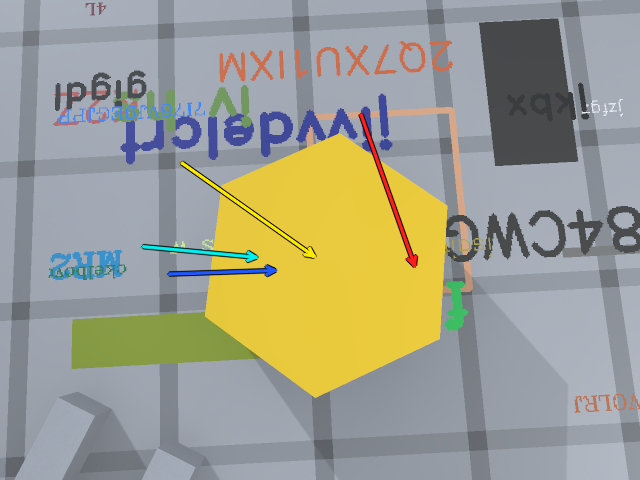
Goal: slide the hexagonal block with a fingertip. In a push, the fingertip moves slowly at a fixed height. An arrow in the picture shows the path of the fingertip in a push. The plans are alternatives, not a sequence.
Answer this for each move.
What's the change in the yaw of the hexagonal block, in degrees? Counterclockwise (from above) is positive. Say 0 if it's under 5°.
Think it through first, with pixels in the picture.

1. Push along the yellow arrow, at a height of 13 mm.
Center of mass: (327, 265)
Path: (182, 163) to (313, 256)
The line of the push goes through the center of mass.
That leaves almost no lever to turn it.
Answer: 0

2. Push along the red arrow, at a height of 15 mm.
Center of mass: (327, 265)
Path: (361, 114) to (414, 265)
Looking along the push, its line passes 29 mm left of the center of mass.
Pushing on the left turns it clockwise.
Answer: -34
